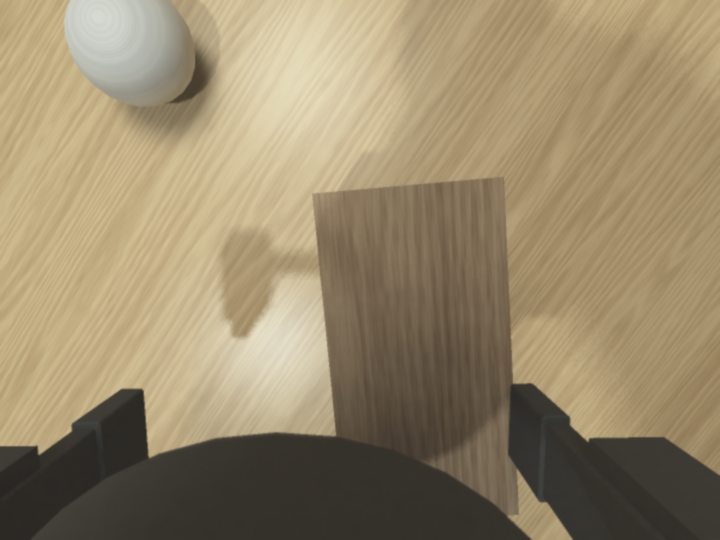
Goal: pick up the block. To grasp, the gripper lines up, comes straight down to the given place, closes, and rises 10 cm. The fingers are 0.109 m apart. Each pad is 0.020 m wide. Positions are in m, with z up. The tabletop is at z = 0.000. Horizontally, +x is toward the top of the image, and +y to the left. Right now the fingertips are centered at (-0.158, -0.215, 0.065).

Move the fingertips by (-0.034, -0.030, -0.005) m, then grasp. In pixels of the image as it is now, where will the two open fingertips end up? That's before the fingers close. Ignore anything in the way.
(255, 517) and (591, 511)

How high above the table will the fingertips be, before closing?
0.060 m

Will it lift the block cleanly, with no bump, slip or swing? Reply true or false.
true
